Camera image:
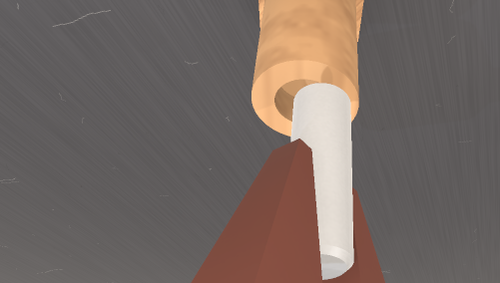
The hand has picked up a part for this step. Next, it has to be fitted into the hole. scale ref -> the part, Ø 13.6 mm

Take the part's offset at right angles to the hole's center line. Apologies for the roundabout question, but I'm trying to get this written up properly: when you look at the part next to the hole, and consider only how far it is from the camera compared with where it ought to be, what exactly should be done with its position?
Move it farther from the camera
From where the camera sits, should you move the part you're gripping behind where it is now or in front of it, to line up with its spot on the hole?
Behind
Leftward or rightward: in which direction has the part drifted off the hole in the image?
Rightward
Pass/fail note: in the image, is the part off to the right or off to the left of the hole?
Off to the right
